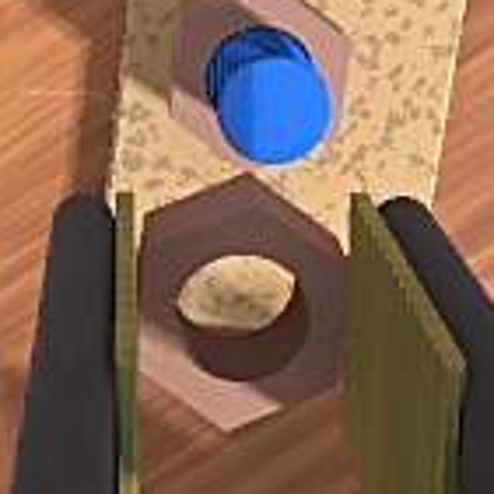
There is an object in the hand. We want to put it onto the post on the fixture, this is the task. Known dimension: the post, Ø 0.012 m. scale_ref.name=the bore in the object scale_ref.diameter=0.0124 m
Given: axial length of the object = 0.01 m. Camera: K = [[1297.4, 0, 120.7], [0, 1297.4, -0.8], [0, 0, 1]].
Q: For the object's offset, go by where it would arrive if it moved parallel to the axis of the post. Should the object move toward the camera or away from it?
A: toward
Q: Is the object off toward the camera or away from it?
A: away
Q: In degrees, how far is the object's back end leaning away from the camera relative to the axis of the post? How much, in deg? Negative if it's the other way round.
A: 0
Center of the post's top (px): [274, 111]
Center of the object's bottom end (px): [232, 276]
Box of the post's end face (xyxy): [218, 56, 331, 166]
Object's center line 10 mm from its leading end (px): [241, 318]
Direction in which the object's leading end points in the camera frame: [0.00, -0.17, 0.98]
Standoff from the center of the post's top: 6 mm
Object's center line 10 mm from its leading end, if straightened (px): [241, 318]
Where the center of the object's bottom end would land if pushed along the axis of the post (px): [227, 254]
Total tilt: 0°
